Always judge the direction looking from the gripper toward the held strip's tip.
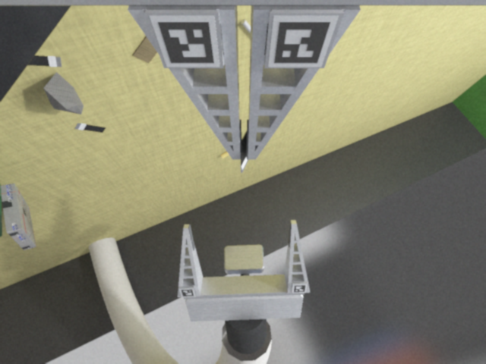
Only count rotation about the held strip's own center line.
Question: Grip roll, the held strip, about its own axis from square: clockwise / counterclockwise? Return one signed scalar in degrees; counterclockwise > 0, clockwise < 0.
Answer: -23
